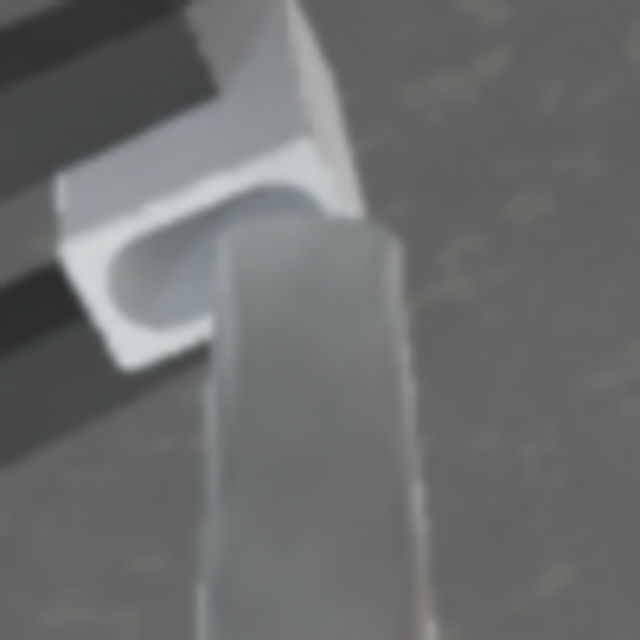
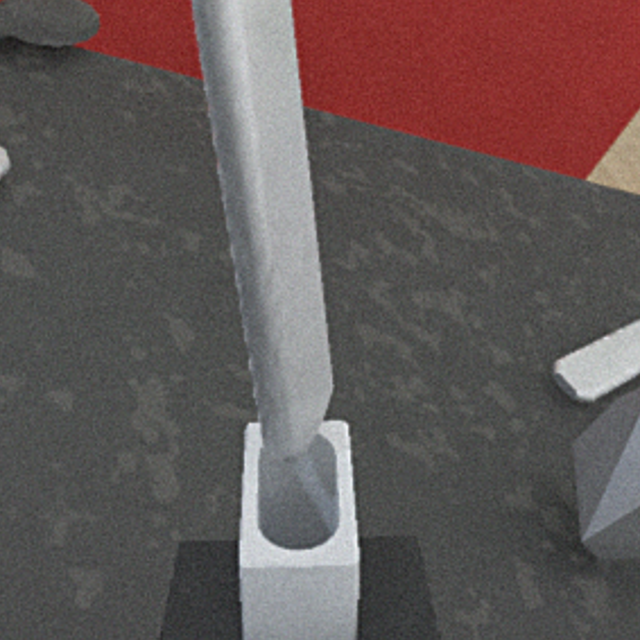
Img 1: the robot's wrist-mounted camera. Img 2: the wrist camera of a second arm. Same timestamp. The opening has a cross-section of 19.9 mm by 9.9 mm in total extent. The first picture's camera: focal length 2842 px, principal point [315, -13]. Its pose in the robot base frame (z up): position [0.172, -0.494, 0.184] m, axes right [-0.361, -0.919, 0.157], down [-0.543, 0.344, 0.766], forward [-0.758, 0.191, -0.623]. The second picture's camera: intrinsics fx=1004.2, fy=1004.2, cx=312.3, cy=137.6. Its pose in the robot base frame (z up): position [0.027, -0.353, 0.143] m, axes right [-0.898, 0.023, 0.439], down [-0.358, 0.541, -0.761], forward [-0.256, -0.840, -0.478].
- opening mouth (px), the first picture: [218, 256]
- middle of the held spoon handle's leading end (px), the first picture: [307, 229]
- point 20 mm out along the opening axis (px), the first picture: [234, 382]
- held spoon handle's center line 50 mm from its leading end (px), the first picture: [314, 546]
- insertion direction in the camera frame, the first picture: [-0.10, -0.40, 0.91]
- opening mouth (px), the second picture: [297, 485]
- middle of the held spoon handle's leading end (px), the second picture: [302, 437]
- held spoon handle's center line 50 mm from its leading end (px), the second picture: [255, 91]
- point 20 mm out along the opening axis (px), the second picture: [295, 353]
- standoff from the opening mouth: 0.6 mm
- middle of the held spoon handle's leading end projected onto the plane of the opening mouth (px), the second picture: [302, 440]
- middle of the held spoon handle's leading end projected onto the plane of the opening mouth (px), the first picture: [306, 226]
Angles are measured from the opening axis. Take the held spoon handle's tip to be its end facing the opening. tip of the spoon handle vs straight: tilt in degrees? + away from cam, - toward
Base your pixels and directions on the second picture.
+3.0°
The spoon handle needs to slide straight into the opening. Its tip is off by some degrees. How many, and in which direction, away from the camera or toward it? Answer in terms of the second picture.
3.0 degrees, away from the camera.
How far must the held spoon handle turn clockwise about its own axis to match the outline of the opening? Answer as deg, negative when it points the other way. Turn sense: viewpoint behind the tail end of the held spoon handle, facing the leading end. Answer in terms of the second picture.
-24.0
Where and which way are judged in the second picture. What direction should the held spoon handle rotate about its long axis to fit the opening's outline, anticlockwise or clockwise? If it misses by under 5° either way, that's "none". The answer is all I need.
anticlockwise
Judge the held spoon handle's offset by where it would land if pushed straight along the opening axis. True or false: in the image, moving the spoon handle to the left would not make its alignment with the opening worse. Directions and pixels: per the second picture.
True
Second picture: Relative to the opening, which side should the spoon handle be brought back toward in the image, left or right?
Left
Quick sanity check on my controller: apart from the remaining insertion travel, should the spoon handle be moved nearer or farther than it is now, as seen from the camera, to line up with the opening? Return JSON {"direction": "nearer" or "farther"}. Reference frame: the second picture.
{"direction": "nearer"}
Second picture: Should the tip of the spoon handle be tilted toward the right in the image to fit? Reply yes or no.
no
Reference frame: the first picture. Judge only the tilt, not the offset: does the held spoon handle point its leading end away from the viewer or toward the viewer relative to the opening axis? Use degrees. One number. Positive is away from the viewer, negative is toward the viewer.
4.1
